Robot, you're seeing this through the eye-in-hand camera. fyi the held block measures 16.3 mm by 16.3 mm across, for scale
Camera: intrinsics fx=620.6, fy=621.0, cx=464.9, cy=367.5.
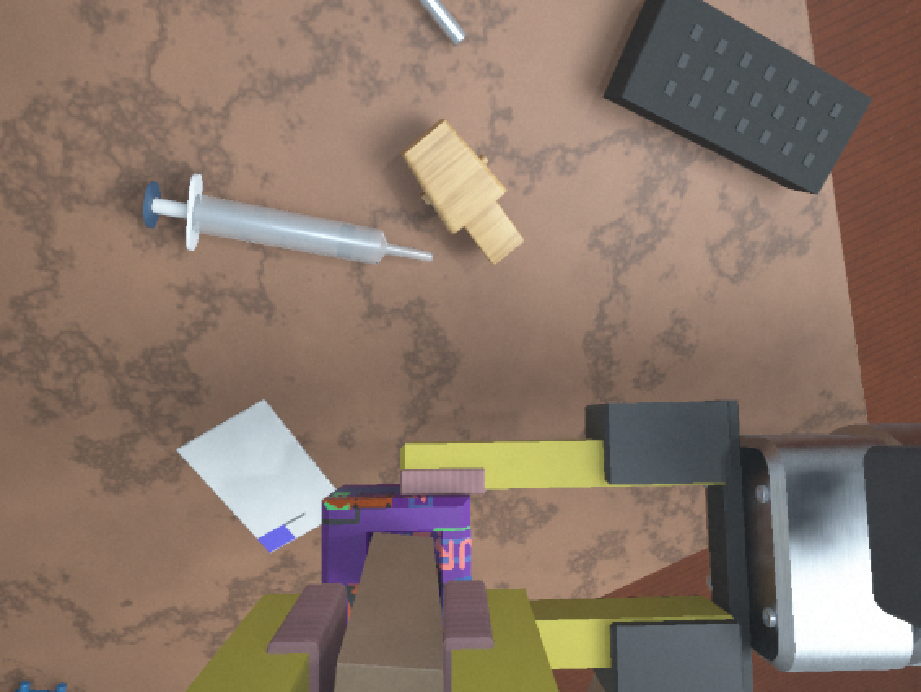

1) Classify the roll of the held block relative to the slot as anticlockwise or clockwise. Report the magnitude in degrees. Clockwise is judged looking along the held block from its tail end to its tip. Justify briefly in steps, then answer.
Across its tip, its midline runs from (370, 562) to (429, 566)
Matched to the slot, that would run from (370, 565) to (430, 563)
So it's rolled about 7° clockwise
Answer: 7 degrees clockwise
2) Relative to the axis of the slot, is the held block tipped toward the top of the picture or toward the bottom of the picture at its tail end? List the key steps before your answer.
Tip at (400, 564)
50 mm back along its center line: (393, 640)
If it were straight, that would be at (384, 623)
The difference has a component of 16.7 px toward the bottom of the picture
At about 5.35 px/mm, that's 16.7 / 5.35 = 3.1 mm
Its tail end leans asin(3.1 / 50) = 4° that way, so its tip points toward the top of the picture
Answer: down
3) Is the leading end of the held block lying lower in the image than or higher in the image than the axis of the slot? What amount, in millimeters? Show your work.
Tip at (400, 564), slot at (404, 569)
Gap along the axis ≈ 1.2 mm
Pushed straight in, it lands at (400, 563)
Its miss has a component of 6.2 px toward the top of the picture
Scale that way ≈ 3.72 px/mm
Offset = 6.2 / 3.72 = 1.7 mm
Answer: 1.7 mm higher
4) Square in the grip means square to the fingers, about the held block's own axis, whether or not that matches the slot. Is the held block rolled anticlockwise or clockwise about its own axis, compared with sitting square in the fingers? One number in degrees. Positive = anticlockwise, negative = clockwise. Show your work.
Across its tip, its midline runs from (370, 562) to (429, 566)
Square in the fingers, that would run from (370, 565) to (430, 563)
So it's rolled about 7° clockwise
Answer: -7
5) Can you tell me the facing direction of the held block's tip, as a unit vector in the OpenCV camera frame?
[-0.08, 0.02, 1.00]
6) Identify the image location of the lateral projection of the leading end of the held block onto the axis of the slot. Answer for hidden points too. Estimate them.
(404, 570)
